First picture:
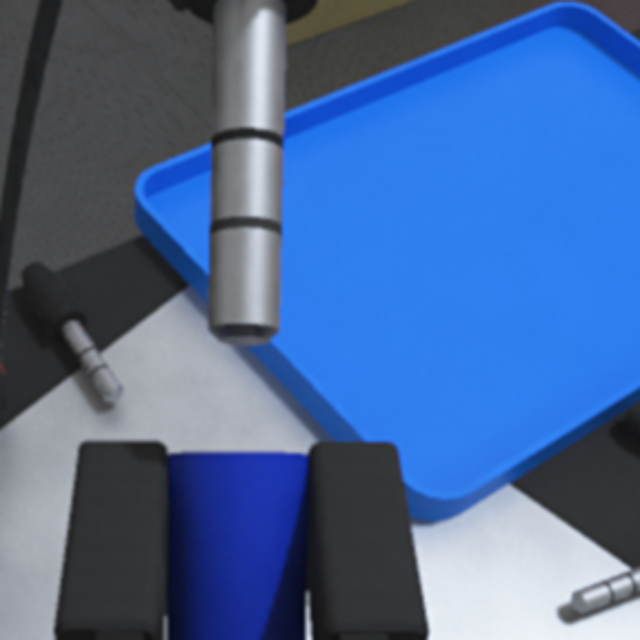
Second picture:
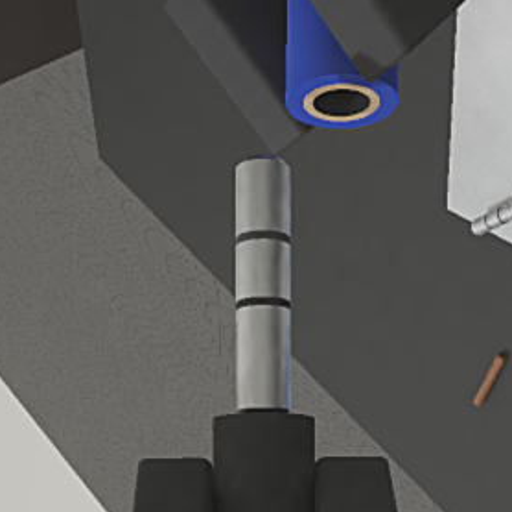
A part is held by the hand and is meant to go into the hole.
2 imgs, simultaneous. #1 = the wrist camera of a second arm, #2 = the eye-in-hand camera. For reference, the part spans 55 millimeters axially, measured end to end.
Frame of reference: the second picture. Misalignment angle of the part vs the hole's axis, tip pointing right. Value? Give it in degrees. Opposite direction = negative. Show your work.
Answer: Tip at [262, 161]
30 mm back along its center line: [263, 418]
If it were straight, that would be at [257, 417]
The difference has a component of 5.7 px right
At about 8.57 px/mm, that's 5.7 / 8.57 = 0.7 mm
Its back end leans asin(0.7 / 30) = 1° that way, so its tip points left
So: -1
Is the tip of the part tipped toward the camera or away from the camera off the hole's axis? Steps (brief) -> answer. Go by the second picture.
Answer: Tip at [262, 161]
30 mm back along its center line: [263, 418]
If it were straight, that would be at [257, 417]
The difference has a component of 1.1 px away from the camera
At about 1.28 px/mm, that's 1.1 / 1.28 = 0.9 mm
Its back end leans asin(0.9 / 30) = 2° that way, so its tip points toward the camera
So: toward
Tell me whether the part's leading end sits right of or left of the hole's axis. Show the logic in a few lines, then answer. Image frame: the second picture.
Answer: Tip at [262, 161], hole at [341, 103]
Gap along the axis ≈ 9.4 mm
Pushed straight in, it lands at [264, 82]
Its miss has a component of 77.6 px left
Scale that way ≈ 8.35 px/mm
Offset = 77.6 / 8.35 = 9.3 mm
So: left
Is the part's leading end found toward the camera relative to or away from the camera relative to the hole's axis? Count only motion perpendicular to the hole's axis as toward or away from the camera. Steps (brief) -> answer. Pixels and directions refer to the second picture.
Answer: The second picture: tip at [262, 161], hole at [341, 103]
The first picture: tip at [243, 341], hole at [237, 454]
Let g be the gap along the axis, d the offset away from the second picture's camera, and s the offset to the right in the second picture
s ≈ -9.3 mm
In the second picture it looks 6.0 mm out along the axis: 0.9 g + 0.44 d + 0.02 s = 6.0
In the first picture it looks 0.4 mm across the axis (right is positive): 0.86 d - 0.51 s = 0.4
Solving: g = 9.3 mm, d = -5.0 mm
So: toward
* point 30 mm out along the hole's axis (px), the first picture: [239, 142]
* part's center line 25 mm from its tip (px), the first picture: [249, 55]
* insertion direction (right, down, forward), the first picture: [-0.01, 1.00, 0.03]
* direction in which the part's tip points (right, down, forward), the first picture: [-0.02, 1.00, 0.00]
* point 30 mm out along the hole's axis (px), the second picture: [337, 347]
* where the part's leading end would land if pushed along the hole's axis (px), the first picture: [242, 449]
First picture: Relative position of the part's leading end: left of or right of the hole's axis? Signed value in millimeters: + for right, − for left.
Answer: 0.5
